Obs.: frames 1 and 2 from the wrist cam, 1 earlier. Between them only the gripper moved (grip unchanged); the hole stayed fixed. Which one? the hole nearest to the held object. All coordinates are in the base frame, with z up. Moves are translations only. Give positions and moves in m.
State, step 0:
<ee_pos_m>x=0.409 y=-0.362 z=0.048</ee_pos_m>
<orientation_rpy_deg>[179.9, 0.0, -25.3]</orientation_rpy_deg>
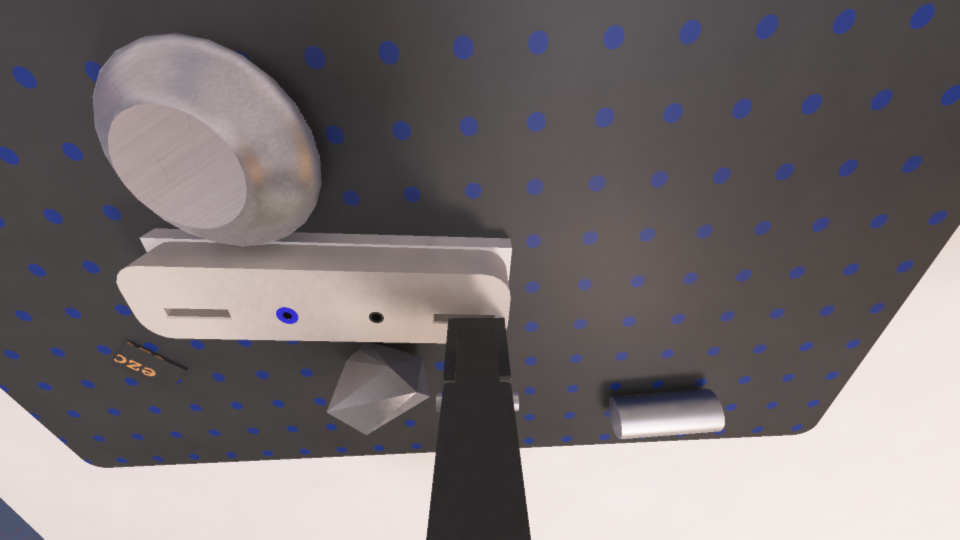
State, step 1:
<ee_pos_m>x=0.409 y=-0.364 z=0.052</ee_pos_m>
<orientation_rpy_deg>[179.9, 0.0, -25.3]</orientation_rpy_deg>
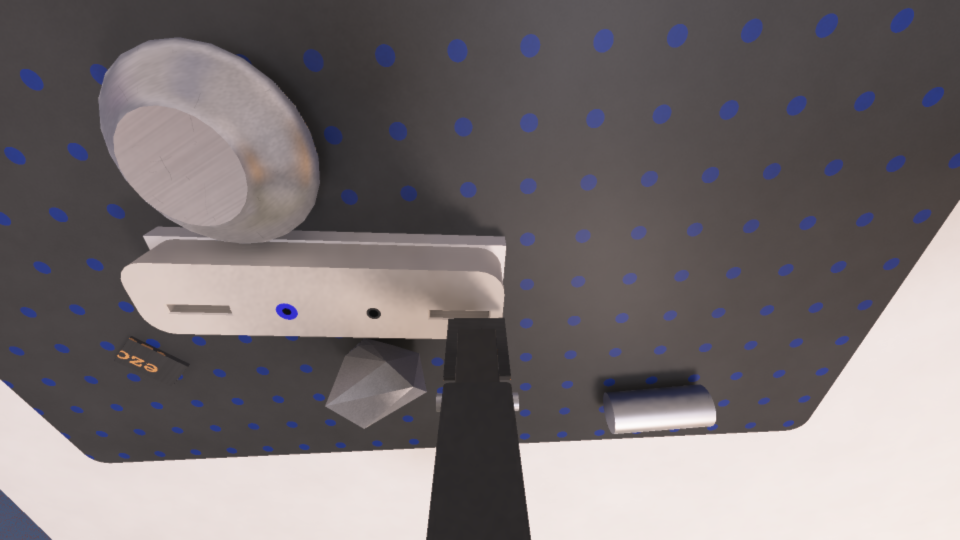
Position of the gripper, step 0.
x=0.409 y=-0.362 z=0.048
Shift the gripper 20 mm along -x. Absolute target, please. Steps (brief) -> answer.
Now at x=0.409 y=-0.364 z=0.052
Move by x=-0.020 y=0.000 z=0.000
x: 0.409 - 0.020 = 0.389
y: -0.364 + 0.000 = -0.364
z: 0.052 + 0.000 = 0.052
=> x=0.389 y=-0.364 z=0.052
